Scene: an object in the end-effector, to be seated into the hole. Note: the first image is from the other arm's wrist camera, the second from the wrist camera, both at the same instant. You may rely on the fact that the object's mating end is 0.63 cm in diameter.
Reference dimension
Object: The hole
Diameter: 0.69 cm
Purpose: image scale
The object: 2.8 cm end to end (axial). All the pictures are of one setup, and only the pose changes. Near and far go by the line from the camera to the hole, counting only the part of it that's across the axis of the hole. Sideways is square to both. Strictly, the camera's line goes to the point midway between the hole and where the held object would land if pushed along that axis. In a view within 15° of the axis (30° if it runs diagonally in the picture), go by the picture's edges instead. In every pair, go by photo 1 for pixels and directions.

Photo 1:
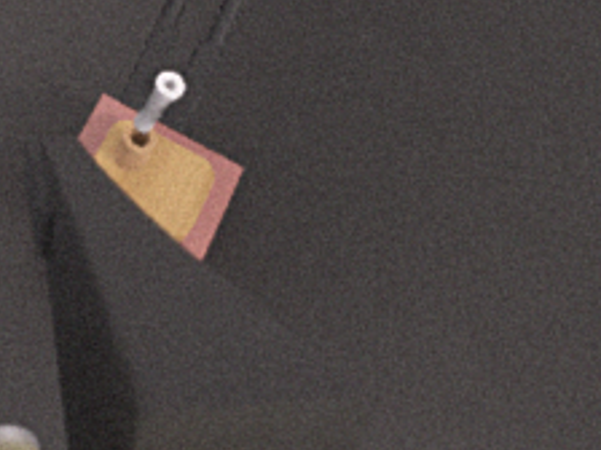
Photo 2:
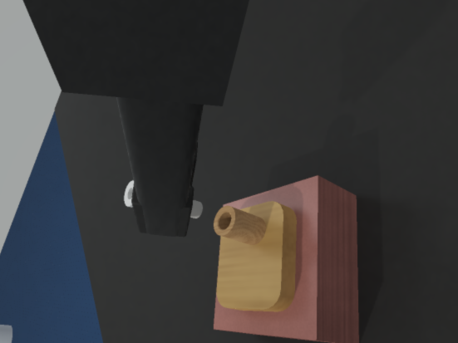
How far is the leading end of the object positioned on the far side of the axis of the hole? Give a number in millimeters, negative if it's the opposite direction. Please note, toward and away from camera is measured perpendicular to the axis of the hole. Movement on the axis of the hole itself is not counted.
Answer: -1.7
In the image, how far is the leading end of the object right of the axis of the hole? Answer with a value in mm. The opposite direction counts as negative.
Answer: -1.3
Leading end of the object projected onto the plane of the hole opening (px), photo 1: [135, 139]

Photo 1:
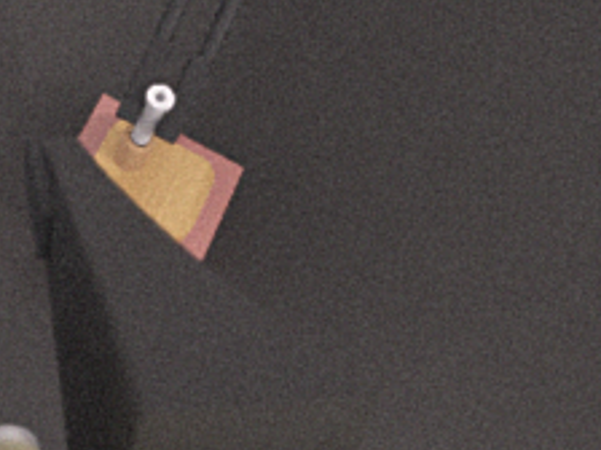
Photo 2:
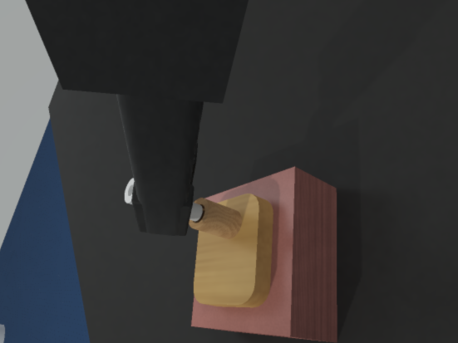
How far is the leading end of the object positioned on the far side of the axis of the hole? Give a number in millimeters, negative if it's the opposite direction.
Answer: 0.0
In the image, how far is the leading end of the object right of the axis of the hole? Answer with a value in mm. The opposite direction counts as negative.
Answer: 0.0
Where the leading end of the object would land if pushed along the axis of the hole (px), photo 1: [140, 137]

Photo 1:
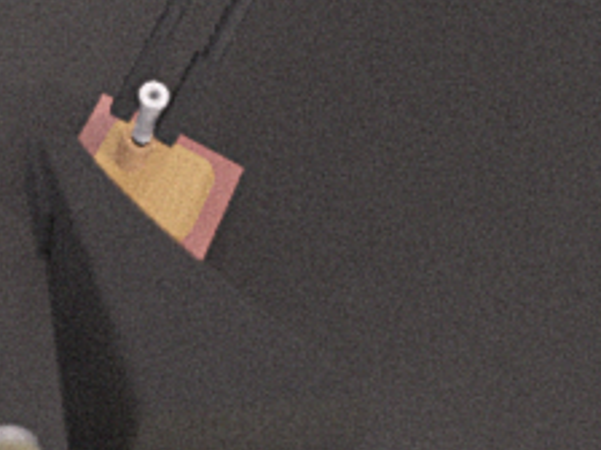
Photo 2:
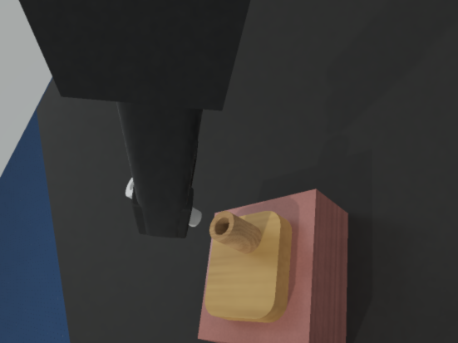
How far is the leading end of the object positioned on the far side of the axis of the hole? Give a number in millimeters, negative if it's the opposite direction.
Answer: -4.0
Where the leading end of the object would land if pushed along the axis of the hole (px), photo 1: [135, 146]

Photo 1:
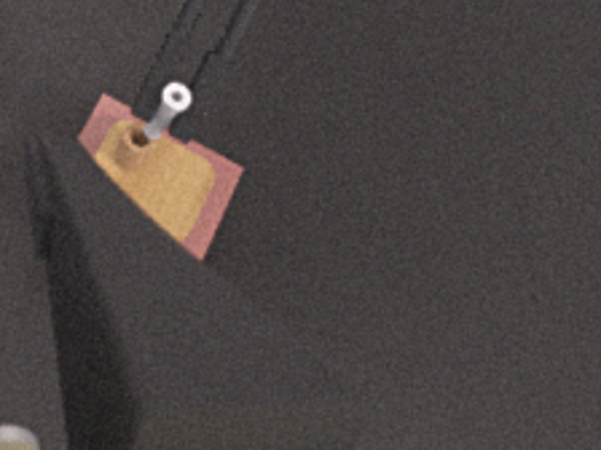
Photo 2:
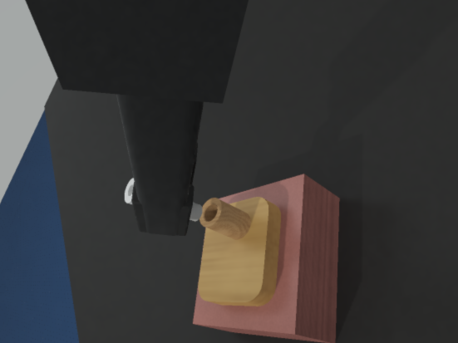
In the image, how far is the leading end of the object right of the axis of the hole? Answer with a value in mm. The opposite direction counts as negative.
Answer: 2.8
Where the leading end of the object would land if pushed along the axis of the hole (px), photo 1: [148, 139]
